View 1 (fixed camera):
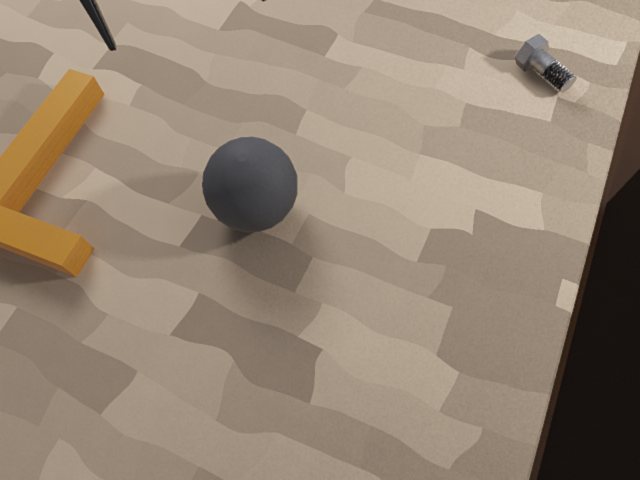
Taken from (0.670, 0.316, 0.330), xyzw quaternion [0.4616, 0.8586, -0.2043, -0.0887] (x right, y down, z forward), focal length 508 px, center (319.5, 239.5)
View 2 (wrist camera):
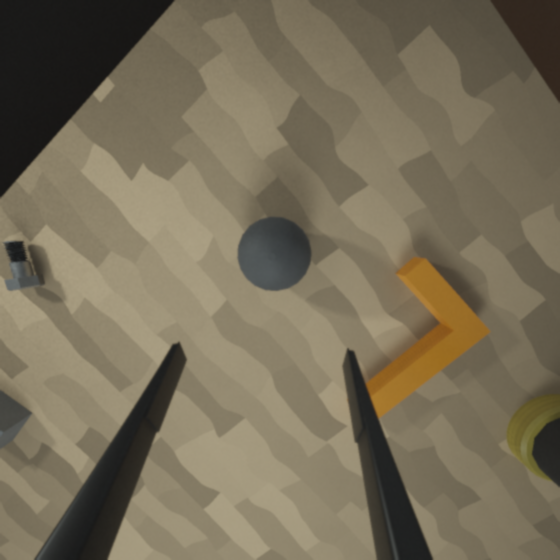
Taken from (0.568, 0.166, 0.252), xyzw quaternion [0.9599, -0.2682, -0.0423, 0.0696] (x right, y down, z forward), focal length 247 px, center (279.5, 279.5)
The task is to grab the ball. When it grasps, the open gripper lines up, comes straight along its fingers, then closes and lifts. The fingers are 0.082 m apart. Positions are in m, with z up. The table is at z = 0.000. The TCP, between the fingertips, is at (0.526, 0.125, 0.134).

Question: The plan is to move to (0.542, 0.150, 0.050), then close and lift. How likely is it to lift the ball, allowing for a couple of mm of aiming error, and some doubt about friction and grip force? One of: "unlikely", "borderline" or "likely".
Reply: unlikely

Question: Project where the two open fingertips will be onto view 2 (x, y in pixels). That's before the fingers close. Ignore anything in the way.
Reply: (225, 272) and (324, 275)

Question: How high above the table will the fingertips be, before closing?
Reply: 0.050 m
